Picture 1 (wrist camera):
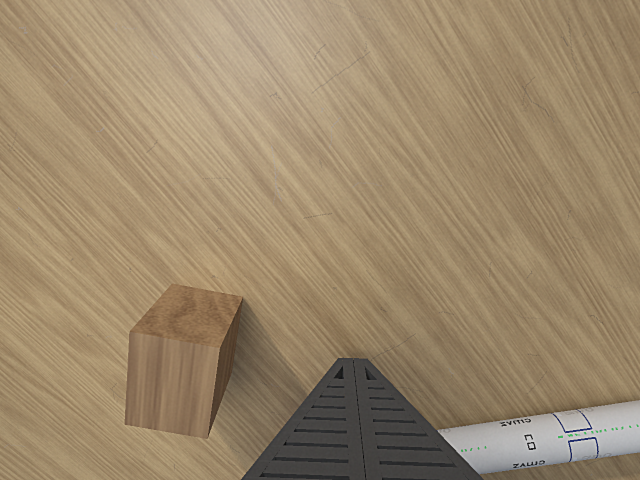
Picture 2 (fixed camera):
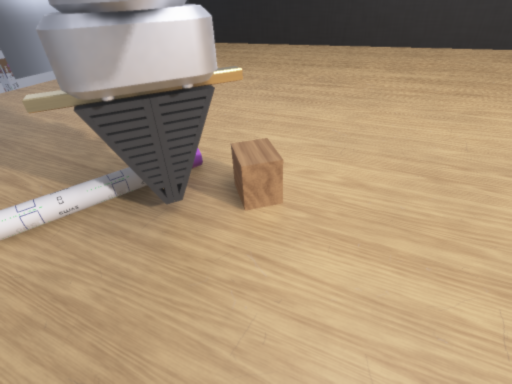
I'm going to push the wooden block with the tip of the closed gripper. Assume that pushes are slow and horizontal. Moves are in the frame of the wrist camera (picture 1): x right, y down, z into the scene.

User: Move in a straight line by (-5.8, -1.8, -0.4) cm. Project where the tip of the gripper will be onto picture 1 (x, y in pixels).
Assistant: (178, 322)

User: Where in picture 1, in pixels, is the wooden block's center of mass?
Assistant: (188, 355)

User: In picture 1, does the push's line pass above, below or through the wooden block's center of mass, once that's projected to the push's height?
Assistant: Above it

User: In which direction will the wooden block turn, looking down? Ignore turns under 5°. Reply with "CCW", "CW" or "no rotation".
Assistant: CCW
